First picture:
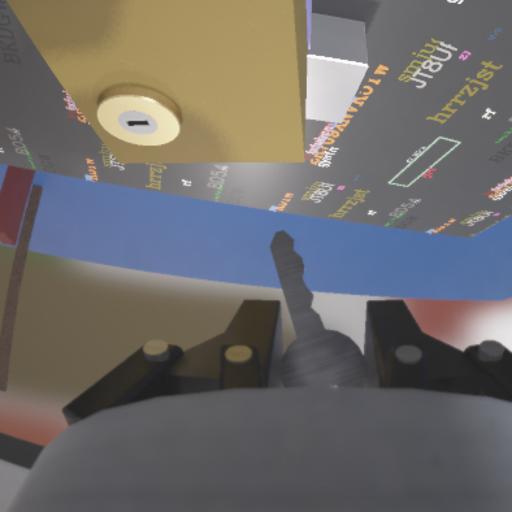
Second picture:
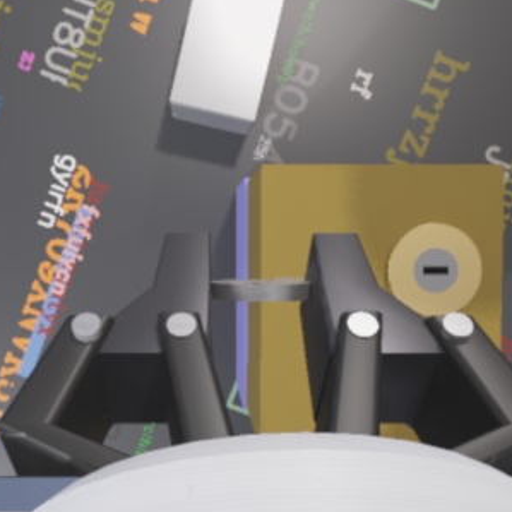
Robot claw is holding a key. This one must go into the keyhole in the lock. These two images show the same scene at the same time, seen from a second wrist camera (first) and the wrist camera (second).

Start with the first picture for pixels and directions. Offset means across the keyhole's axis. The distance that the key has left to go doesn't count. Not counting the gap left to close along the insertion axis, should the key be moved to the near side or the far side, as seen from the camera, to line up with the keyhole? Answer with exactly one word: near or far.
far

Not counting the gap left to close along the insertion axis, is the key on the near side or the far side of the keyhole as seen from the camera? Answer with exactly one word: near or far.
near

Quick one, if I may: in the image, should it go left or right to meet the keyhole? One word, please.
left
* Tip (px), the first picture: [280, 232]
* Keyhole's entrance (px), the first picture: [137, 123]
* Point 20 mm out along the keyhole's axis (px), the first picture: [123, 183]
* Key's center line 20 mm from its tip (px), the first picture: [304, 311]
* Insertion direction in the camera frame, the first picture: [0.00, -0.89, 0.46]
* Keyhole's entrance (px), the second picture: [435, 270]
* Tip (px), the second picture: [293, 281]
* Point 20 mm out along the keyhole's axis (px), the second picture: [462, 273]
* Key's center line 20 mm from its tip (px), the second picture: [275, 286]
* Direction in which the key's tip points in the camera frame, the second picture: [0.31, -0.04, 0.95]
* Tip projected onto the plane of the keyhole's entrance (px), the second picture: [276, 274]
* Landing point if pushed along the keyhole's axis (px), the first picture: [285, 117]
